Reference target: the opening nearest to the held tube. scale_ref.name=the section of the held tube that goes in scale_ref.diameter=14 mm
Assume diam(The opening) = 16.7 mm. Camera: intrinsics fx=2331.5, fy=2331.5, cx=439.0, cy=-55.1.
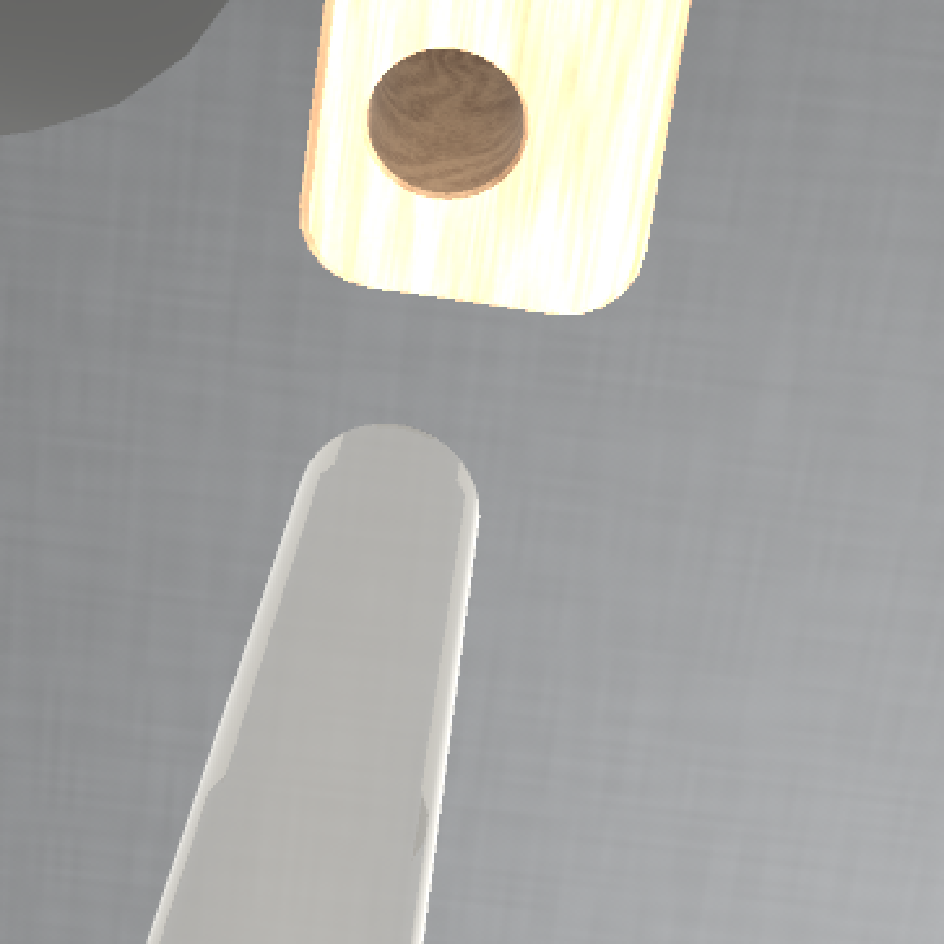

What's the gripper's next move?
Tilt the held tube's back end 2 degrees right and 10 degrees farther from the camera, pivoting on its tip. Move the held tube 1.0 mm closer to the camera. Then slide it straight in.
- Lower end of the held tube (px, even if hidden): (388, 505)
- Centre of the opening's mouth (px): (445, 123)
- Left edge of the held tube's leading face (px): (307, 493)
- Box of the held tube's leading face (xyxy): [307, 428, 470, 582]
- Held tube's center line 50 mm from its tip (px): (307, 860)
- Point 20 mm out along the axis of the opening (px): (434, 206)
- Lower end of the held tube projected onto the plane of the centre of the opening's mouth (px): (438, 131)
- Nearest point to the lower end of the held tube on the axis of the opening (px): (397, 495)
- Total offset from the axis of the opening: 1.2 mm
